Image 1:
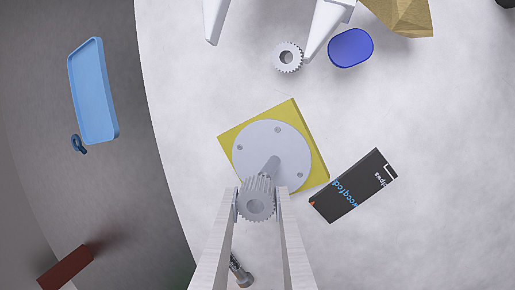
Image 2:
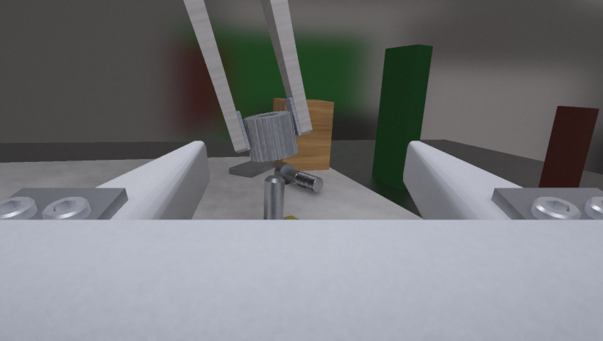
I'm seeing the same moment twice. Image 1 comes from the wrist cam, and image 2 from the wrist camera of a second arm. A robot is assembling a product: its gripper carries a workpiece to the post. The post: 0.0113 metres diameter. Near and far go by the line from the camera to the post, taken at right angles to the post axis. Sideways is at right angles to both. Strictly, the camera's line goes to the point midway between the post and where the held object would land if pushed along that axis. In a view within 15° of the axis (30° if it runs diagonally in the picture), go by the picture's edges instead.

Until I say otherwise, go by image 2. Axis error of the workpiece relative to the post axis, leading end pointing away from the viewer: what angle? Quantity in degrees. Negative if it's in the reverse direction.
2
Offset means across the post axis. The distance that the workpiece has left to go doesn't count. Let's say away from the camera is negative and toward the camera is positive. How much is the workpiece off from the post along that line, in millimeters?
-3.7 mm
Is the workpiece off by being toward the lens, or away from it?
Away from the lens, 3.7 mm.
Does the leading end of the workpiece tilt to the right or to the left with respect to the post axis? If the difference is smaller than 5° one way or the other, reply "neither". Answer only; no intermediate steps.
right
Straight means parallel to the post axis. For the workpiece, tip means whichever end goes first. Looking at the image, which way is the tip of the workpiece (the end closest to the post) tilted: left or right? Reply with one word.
right
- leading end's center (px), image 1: (258, 190)
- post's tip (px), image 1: (262, 179)
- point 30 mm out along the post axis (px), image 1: (250, 198)
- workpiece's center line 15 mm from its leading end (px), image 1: (256, 200)
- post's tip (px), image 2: (274, 176)
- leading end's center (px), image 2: (274, 155)
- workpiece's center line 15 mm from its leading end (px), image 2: (270, 128)
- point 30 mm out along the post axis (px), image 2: (276, 122)
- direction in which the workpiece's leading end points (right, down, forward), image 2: [0.15, 0.95, 0.28]
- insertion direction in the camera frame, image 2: [-0.05, 0.97, 0.24]
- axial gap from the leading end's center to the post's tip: 11.6 mm
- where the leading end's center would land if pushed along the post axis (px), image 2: (274, 174)
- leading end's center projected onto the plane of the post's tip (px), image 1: (262, 183)
